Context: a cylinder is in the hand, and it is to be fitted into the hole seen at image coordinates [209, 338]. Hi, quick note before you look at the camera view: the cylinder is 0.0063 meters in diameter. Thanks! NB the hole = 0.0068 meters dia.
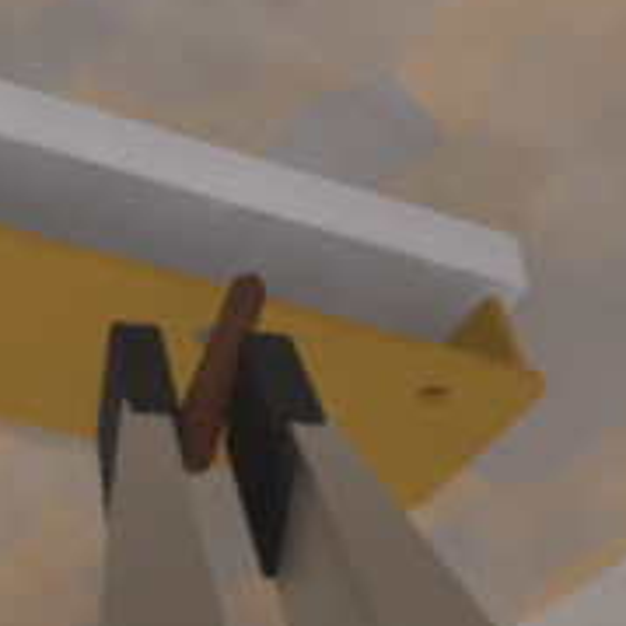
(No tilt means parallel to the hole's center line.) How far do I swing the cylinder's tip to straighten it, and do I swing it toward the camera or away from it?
29°, toward the camera
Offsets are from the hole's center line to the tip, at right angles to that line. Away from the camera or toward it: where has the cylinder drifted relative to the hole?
Toward it
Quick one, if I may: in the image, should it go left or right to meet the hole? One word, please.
left
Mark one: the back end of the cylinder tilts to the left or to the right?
left
